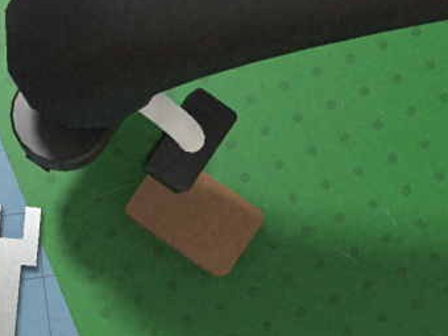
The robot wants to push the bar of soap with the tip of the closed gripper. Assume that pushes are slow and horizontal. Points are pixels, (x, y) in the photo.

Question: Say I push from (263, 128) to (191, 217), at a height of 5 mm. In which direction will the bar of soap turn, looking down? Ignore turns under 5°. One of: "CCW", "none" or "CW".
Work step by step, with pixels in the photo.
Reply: In the photo, it goes mostly down.
The center of mass is at (193, 214).
The push's line passes through the center of mass.
Pushing down, through the center of mass, slides it with almost no turn.
Answer: none
